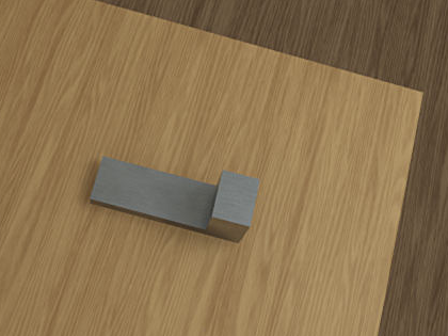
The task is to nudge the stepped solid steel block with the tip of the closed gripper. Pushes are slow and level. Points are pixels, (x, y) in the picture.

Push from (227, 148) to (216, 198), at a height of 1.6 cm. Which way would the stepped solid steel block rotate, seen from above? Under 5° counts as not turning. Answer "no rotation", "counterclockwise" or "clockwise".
clockwise
